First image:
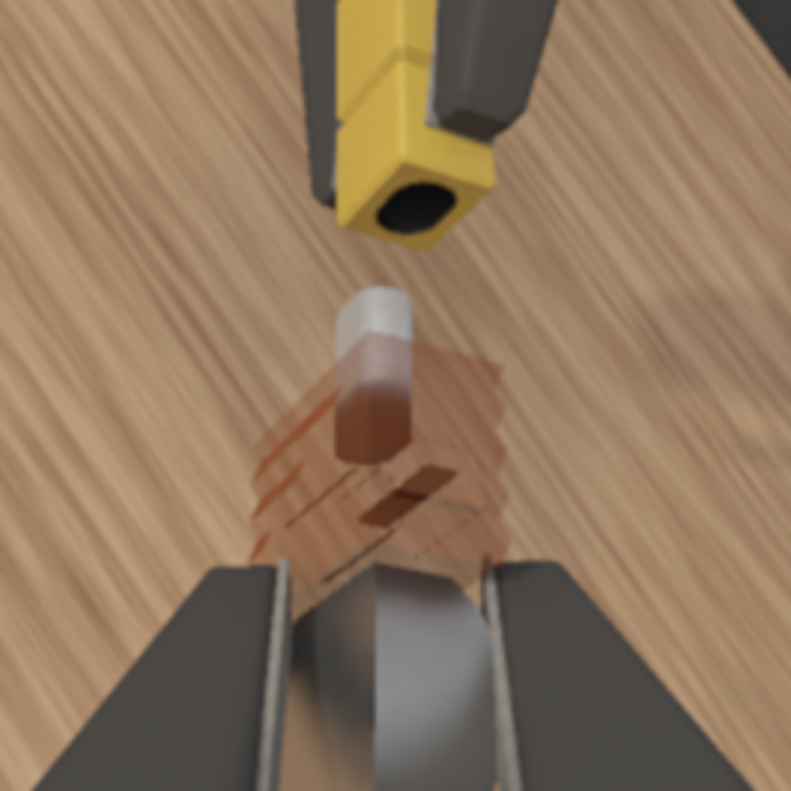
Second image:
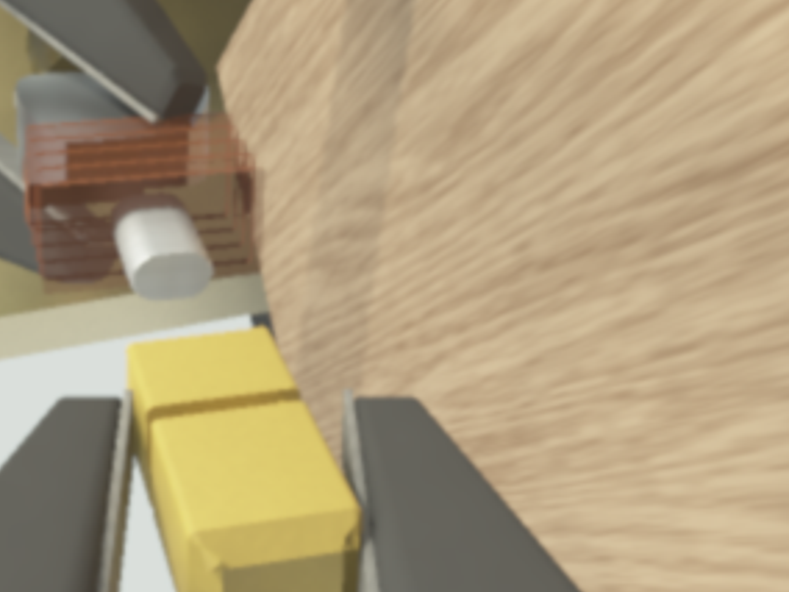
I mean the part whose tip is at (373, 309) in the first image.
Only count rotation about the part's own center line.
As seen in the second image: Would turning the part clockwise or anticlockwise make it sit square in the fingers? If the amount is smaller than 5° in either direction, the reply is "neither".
clockwise
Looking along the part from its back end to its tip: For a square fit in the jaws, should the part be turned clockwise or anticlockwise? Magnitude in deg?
27.8° anticlockwise
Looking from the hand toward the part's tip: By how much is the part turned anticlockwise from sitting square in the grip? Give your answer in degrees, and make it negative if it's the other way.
-27.8
